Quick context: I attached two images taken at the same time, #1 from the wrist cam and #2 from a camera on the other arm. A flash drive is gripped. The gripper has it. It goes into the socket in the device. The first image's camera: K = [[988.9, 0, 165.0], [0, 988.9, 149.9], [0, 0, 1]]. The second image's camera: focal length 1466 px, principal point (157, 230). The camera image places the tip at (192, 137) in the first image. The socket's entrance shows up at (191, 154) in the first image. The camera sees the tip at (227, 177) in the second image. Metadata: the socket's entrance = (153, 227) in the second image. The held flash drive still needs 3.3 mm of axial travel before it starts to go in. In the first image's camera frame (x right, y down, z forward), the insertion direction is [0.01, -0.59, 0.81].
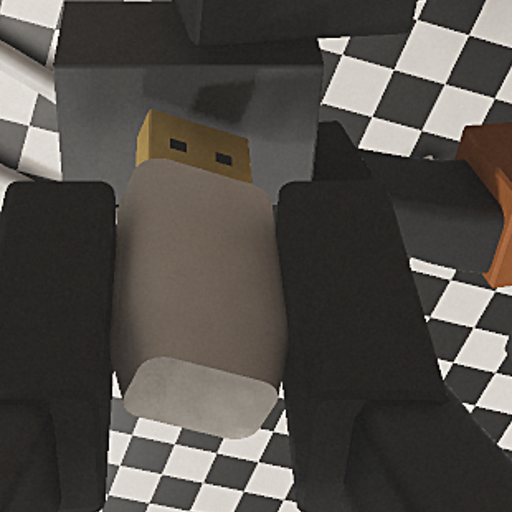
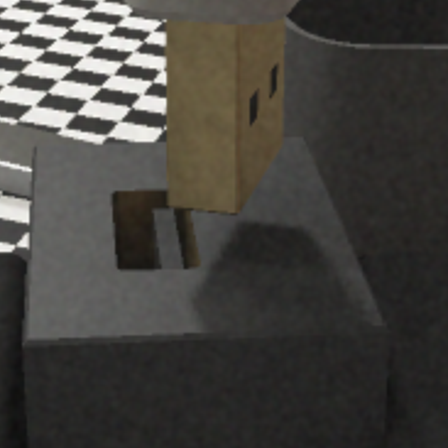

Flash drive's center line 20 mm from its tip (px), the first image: (196, 255)
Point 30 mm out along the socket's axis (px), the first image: (196, 340)
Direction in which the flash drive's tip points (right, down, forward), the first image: [0.01, -0.59, 0.81]
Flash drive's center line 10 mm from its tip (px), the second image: (228, 23)
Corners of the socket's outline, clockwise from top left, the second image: (110, 191), (185, 188), (201, 268), (117, 271)
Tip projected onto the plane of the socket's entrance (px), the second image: (227, 224)
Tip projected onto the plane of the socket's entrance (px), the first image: (192, 121)
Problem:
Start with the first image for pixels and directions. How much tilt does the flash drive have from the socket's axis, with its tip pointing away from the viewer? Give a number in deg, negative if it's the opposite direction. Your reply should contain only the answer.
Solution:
0.0
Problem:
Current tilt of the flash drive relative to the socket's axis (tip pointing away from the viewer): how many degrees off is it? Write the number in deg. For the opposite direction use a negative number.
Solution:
0.0
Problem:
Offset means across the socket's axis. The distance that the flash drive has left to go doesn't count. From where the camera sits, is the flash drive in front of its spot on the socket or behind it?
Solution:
in front
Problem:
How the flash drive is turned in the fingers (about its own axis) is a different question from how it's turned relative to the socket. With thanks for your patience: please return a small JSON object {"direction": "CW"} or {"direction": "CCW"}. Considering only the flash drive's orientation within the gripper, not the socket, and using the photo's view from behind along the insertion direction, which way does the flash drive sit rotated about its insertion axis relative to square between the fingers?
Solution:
{"direction": "CW"}
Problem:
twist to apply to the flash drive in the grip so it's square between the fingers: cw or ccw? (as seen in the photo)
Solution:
ccw
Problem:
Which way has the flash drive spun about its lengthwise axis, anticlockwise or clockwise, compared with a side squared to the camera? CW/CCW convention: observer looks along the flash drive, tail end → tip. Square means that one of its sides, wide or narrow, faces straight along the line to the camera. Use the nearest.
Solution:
Clockwise
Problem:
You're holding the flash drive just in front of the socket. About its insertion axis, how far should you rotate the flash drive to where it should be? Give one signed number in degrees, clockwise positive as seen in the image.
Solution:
-20.4°
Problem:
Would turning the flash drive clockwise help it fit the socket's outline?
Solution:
No.
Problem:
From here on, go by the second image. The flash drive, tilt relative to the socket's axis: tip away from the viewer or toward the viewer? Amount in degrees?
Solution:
0.0°
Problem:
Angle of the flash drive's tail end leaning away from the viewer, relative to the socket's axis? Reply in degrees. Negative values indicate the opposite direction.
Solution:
0.0
